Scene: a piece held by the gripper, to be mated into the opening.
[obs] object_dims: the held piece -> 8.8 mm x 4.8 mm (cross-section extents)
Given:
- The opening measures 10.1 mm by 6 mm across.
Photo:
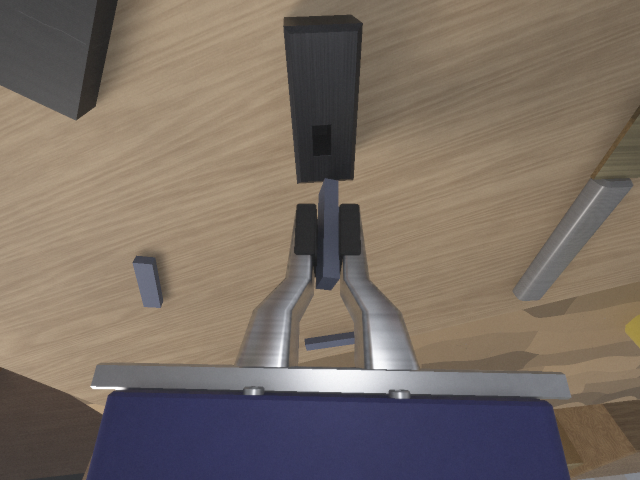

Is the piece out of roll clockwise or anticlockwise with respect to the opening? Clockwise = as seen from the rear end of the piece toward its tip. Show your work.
Across its tip, its midline runs from (321, 186) to (334, 189)
Matched to the opening, that would run from (321, 187) to (334, 187)
So it's rolled about 15° clockwise
So: clockwise
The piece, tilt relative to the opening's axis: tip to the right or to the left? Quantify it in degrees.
right, 8°
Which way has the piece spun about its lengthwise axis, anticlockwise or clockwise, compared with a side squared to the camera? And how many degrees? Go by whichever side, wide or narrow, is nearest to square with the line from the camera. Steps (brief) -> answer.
Across its tip, its midline runs from (321, 186) to (334, 189)
Square to the camera, that would run from (321, 187) to (334, 187)
So it's rolled about 15° clockwise
So: clockwise, 15°
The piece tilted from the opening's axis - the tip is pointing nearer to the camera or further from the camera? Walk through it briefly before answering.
Tip at (328, 187)
30 mm back along its center line: (327, 263)
If it were straight, that would be at (338, 246)
The difference has a component of 18.0 px further from the camera
At about 2.41 px/mm, that's 18.0 / 2.41 = 7.5 mm
Its rear end leans asin(7.5 / 30) = 14° that way, so its tip points nearer to the camera
So: nearer
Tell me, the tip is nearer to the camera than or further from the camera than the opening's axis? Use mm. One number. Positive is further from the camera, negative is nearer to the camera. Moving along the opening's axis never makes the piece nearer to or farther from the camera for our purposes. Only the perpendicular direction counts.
16.7
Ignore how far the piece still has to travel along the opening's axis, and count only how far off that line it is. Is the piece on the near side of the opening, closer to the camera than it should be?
No
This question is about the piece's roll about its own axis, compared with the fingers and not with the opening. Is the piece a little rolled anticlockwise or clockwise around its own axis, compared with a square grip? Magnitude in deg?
clockwise, 15°
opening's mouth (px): (322, 141)
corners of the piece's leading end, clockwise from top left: (324, 178), (338, 180), (331, 196), (318, 194)
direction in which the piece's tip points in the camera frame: [0.02, -0.85, 0.53]
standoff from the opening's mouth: 1.5 mm
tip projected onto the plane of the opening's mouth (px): (327, 185)
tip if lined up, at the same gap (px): (322, 143)
